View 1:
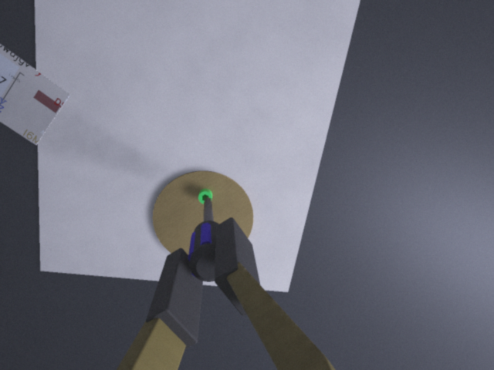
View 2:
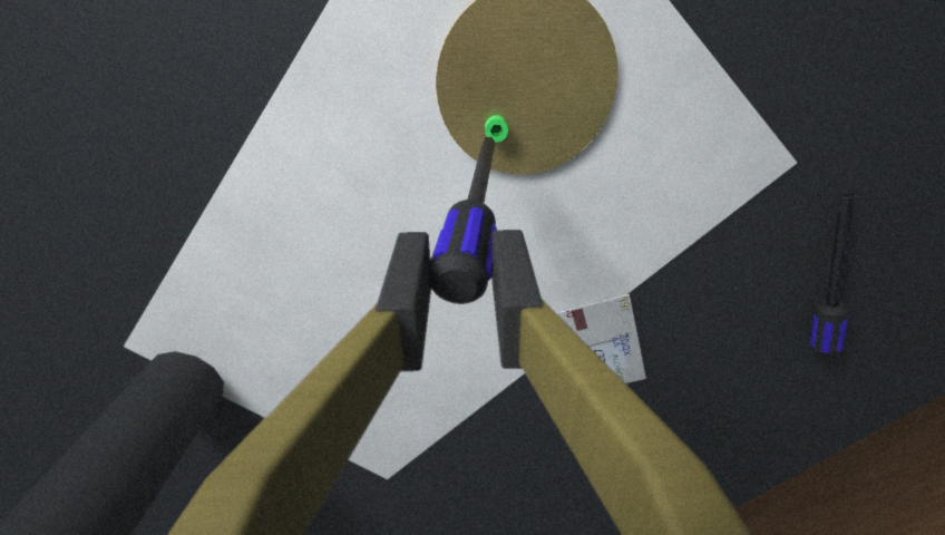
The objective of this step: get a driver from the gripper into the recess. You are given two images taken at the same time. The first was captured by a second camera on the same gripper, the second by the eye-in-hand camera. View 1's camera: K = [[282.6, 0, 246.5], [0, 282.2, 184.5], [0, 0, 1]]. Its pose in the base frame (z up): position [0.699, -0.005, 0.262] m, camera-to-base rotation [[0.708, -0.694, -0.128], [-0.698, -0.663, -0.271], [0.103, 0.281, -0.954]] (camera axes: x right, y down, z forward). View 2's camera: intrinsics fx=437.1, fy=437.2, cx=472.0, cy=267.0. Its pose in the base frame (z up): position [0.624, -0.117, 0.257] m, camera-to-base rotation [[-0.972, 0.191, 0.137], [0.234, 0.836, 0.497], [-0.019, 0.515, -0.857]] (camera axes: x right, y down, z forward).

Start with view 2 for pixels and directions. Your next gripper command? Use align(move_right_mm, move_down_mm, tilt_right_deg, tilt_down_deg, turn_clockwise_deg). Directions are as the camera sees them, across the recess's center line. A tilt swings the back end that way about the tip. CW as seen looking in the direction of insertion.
align(4.4, -1.6, 5, -4, 0)
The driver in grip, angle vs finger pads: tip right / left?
right
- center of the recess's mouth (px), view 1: [205, 197]
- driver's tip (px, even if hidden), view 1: [207, 200]
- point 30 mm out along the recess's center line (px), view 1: [203, 209]
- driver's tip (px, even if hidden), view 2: [488, 142]
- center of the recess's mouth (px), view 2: [496, 130]
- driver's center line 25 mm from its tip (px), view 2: [484, 160]
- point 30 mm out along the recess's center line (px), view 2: [498, 145]
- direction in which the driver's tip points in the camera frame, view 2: [0.11, -0.57, 0.82]
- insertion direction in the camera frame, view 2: [0.02, -0.52, 0.86]
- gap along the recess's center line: 18 mm
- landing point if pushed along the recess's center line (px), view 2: [488, 133]
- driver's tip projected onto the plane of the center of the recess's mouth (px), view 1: [208, 194]
